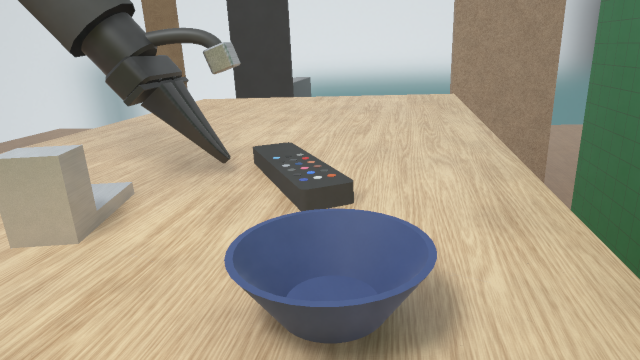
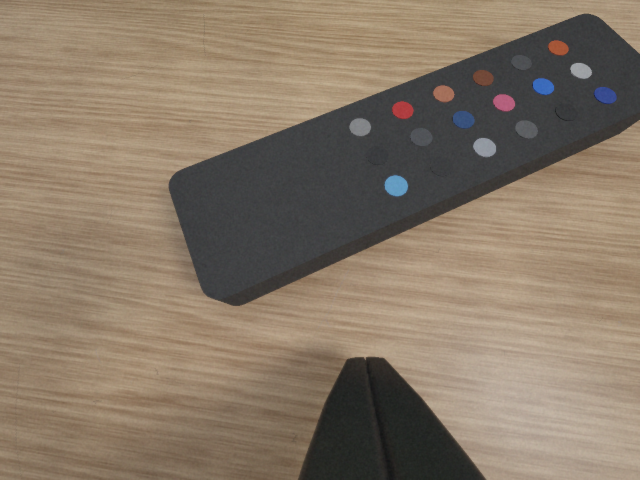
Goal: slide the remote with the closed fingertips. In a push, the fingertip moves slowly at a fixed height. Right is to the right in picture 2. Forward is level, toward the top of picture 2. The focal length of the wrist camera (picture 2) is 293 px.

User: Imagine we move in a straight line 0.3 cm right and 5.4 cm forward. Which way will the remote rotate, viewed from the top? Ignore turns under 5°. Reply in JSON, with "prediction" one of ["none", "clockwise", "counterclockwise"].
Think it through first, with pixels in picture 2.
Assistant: The push goes from (364, 366) to (364, 185).
In picture 2, it goes mostly up.
The center of mass is at (423, 149). Projected to the push's height, it's at (427, 141).
The push's line passes left of the center of mass.
Pushing up, left of the center of mass, turns it clockwise.
Answer: {"prediction": "clockwise"}

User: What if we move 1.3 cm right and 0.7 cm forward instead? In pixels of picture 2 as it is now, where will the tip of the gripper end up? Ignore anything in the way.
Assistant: (413, 338)

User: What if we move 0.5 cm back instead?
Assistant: (365, 388)

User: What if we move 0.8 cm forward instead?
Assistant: (362, 333)

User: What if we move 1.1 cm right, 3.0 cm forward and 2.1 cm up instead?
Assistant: (420, 234)
